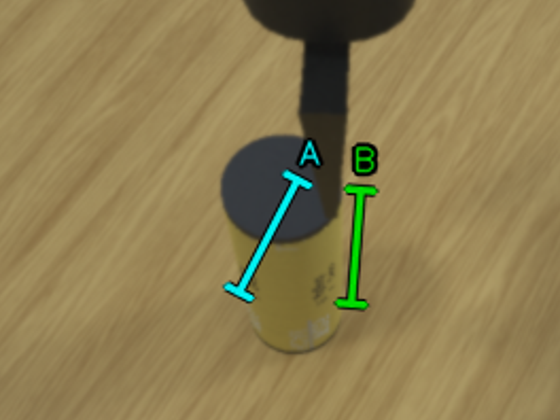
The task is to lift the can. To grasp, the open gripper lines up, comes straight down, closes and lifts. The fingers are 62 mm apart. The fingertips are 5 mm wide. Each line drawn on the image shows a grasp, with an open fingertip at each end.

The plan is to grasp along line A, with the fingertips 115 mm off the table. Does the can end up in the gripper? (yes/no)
no
